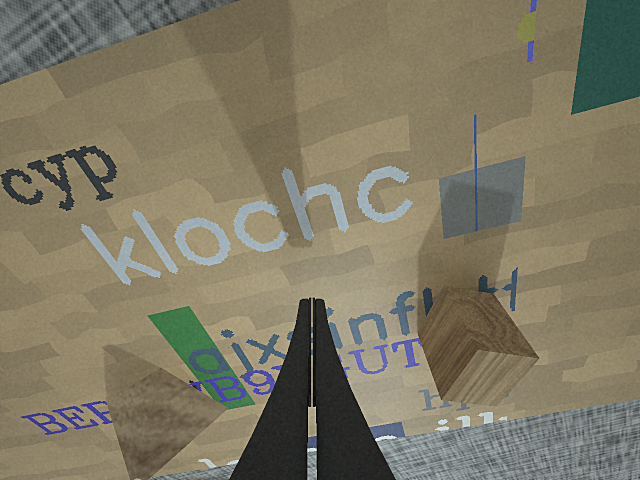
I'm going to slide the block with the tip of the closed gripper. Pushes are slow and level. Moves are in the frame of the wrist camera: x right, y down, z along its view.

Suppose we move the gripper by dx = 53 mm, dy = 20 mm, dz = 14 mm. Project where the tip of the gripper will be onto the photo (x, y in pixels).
(447, 346)

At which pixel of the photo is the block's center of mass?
(469, 343)

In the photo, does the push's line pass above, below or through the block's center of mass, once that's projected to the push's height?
Below it

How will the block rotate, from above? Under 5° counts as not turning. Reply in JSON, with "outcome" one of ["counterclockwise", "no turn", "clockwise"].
{"outcome": "counterclockwise"}

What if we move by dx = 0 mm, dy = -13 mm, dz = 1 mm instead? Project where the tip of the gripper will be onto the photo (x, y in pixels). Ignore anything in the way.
(312, 264)

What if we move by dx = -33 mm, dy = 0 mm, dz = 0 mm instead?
(218, 302)

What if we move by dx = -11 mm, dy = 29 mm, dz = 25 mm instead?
(286, 359)
